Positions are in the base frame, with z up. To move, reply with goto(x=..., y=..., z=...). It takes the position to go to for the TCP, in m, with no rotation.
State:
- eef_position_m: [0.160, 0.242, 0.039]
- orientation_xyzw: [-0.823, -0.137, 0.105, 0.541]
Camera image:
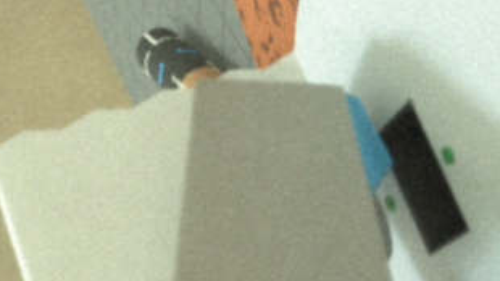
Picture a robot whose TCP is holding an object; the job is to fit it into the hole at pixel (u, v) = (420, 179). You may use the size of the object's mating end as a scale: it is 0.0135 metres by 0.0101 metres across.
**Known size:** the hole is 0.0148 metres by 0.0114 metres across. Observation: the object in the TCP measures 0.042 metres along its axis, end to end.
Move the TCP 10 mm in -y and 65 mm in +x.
goto(x=0.225, y=0.232, z=0.039)

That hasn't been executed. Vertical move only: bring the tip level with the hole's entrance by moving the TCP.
goto(x=0.160, y=0.242, z=0.037)
